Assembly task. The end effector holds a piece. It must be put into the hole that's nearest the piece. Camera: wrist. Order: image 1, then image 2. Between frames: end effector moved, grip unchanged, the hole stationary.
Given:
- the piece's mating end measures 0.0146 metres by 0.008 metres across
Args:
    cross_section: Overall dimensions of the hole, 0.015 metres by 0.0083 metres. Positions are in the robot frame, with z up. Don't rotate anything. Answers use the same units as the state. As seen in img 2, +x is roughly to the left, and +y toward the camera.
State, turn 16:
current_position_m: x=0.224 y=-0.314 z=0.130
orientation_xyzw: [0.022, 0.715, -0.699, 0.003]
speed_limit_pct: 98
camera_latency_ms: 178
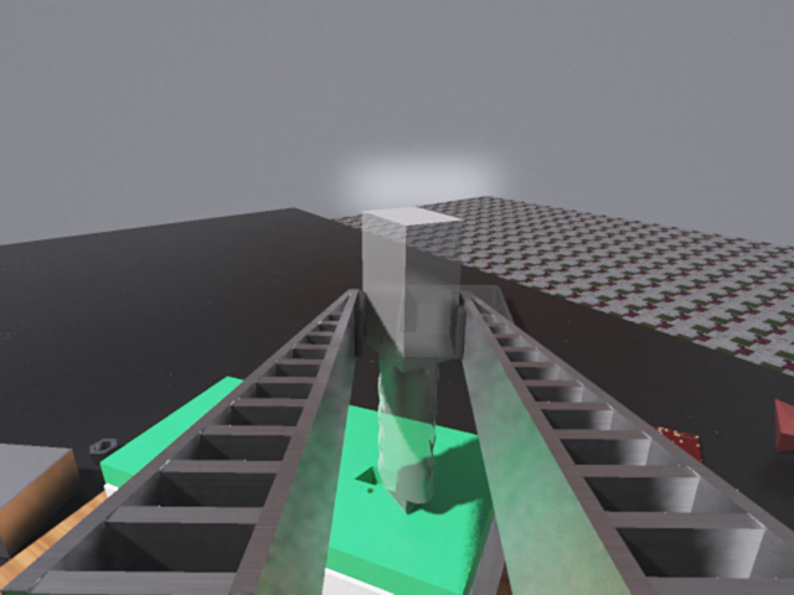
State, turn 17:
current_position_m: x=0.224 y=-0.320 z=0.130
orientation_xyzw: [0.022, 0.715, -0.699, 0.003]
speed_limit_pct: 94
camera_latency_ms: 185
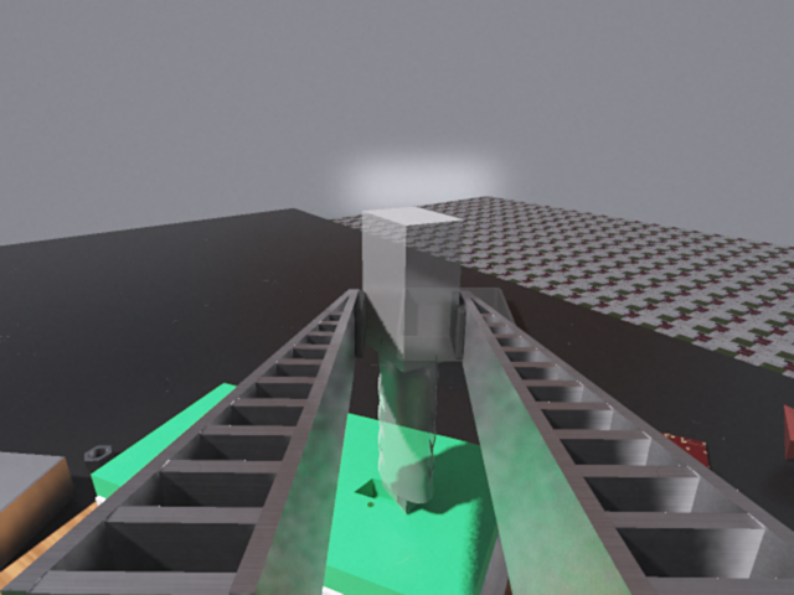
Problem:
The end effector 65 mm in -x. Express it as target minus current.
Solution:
x=-0.065 y=0.000 z=0.000
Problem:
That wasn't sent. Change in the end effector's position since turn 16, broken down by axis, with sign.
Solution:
x=0.000 y=-0.006 z=0.000
